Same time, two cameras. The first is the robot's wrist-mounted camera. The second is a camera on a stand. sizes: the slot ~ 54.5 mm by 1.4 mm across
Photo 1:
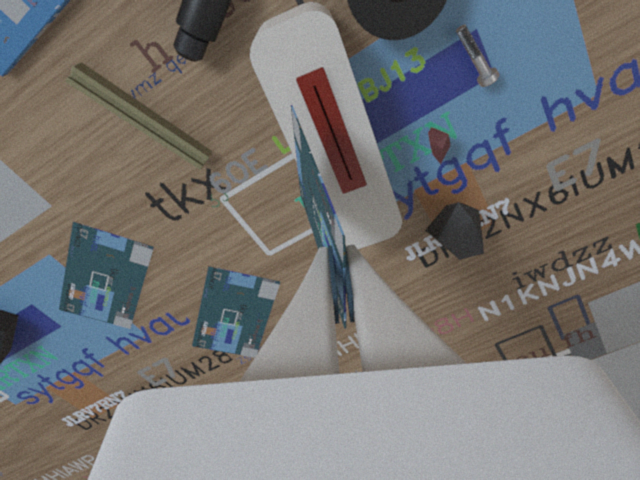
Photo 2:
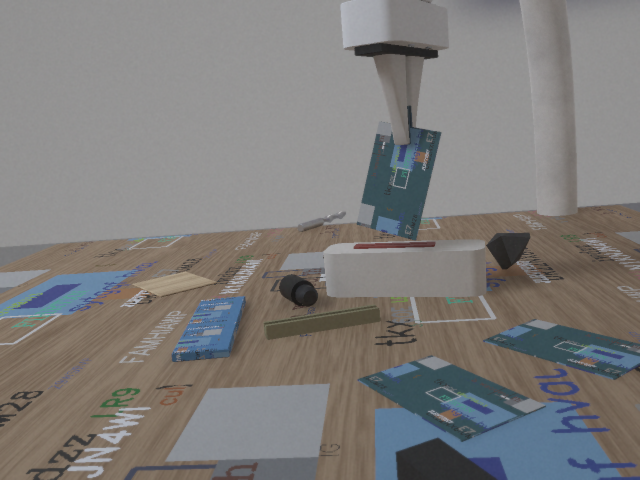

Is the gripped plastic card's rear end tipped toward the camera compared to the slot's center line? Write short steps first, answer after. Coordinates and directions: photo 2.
If it were straight, the gripped plastic card would be seen about 79° from end-on
It's seen about 84° from end-on
Its rear end leans 84 - 79 = 5° away from the camera, so its leading end points toward the camera
Answer: No

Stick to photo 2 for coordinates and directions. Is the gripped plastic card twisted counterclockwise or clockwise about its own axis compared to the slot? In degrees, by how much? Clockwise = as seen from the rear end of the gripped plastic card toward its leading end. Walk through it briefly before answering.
Across its leading end, its midline runs from (358, 224) to (414, 240)
Matched to the slot, that would run from (355, 225) to (416, 239)
So it's rolled about 17° clockwise
Answer: Clockwise, 17°

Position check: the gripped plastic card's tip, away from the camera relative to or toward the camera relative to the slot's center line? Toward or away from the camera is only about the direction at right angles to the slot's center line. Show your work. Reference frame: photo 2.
Photo 2: leading end at (385, 232), slot at (394, 244)
Photo 1: leading end at (296, 154), slot at (333, 135)
Let g be the gap along the axis, d the offset away from photo 2's camera, and s the offset to the right in photo 2
s ≈ -6.6 mm
In photo 2 it looks 10.1 mm out along the axis: 0.98 g + 0.2 d = 10.1
In photo 1 it looks -19.6 mm across the axis (right is positive): 0.94 d + 0.35 s = -19.6
Solving: g = 14.1 mm, d = -18.4 mm
Answer: Toward

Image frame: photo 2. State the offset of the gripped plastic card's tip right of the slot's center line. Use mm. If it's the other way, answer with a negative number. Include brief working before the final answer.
Leading end at (385, 232), slot at (394, 244)
Gap along the axis ≈ 14.2 mm
Pushed straight in, it lands at (386, 249)
Its miss has a component of 8.0 px left
Scale that way ≈ 1.22 px/mm
Offset = 8.0 / 1.22 = 6.6 mm
Answer: -6.6

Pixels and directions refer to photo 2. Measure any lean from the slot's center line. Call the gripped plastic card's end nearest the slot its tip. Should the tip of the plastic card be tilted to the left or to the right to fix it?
The tip should be tilted to the right.

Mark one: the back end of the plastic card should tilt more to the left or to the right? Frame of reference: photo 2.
left
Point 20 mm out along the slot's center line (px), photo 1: (336, 150)
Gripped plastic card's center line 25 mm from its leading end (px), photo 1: (307, 185)
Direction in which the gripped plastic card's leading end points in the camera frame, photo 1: [-0.23, -0.69, 0.68]
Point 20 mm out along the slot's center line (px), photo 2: (392, 221)
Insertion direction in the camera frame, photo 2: [0.09, 0.98, 0.20]
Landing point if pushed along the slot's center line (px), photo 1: (296, 143)

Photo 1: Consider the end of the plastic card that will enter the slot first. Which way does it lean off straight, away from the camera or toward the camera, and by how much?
Toward the camera, 13°

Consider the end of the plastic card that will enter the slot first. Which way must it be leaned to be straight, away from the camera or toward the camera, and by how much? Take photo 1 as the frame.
Away from the camera, 13°
